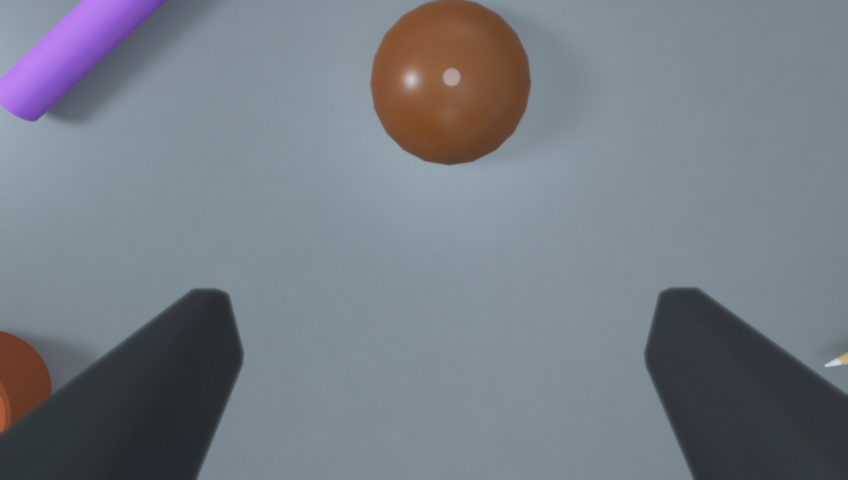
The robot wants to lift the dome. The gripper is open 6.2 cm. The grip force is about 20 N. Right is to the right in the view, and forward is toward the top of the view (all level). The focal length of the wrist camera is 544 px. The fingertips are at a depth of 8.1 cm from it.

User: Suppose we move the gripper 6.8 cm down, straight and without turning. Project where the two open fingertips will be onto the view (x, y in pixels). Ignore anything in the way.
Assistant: (327, 239) and (555, 238)

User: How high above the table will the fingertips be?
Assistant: 5.8 cm

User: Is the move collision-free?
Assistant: Yes

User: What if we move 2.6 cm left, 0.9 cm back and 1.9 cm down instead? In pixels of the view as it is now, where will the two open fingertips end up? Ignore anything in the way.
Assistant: (143, 333) and (468, 333)

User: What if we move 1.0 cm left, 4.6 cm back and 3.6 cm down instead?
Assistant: (264, 460) and (533, 462)

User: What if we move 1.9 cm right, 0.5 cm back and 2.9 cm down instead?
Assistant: (380, 302) and (689, 301)
